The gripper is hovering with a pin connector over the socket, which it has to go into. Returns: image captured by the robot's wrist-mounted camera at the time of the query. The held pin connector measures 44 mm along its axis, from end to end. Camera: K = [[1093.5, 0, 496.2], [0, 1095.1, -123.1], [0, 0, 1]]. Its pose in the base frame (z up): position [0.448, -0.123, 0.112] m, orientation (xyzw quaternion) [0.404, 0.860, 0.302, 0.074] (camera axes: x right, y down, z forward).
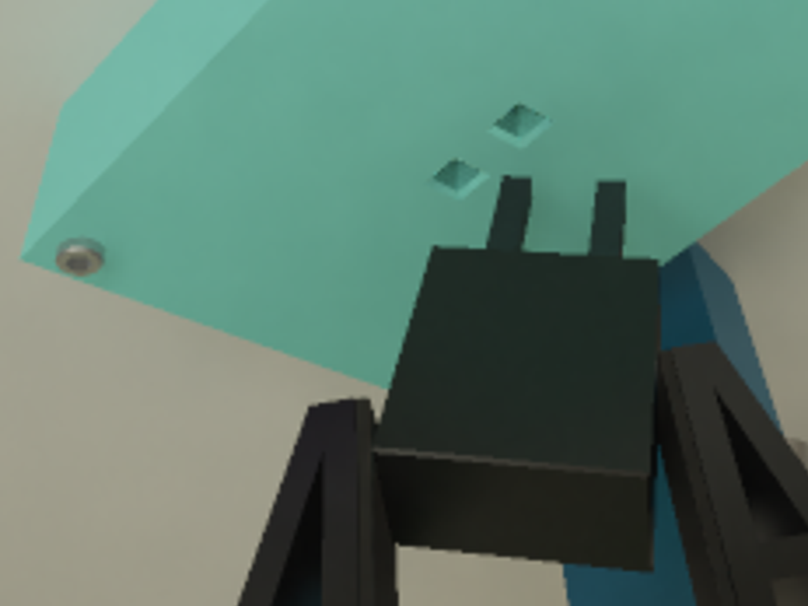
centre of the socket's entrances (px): (488, 153)
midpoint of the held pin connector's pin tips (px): (564, 189)
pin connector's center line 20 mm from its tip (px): (545, 310)
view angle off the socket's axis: 50°
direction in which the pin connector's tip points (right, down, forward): [0.16, -0.41, 0.90]
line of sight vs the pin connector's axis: 40°
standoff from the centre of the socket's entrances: 3 mm
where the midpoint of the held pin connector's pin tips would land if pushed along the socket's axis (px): (561, 173)

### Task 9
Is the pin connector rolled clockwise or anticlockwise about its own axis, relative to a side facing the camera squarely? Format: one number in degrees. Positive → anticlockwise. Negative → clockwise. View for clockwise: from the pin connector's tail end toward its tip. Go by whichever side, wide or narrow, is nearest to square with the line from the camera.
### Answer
10

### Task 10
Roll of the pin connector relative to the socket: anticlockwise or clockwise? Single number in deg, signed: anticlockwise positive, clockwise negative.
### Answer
-43

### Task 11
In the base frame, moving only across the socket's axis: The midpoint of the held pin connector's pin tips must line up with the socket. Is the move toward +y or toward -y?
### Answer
-y

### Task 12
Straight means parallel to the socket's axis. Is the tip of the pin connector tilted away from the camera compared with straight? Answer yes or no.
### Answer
yes

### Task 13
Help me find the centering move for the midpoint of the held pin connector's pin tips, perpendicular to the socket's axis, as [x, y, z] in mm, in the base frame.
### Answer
[2.4, -10.5, 0.0]

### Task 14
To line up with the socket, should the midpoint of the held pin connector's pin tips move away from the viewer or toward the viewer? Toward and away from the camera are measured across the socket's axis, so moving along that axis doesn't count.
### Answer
toward

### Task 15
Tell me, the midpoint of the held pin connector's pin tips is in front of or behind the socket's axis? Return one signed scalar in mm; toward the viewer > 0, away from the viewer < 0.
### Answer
-6

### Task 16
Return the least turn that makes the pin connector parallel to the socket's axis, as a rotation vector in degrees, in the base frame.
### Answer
[-19, -2, 0]

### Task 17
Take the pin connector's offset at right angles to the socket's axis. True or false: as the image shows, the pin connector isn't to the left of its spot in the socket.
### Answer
True

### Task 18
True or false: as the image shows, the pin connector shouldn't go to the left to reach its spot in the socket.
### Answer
False
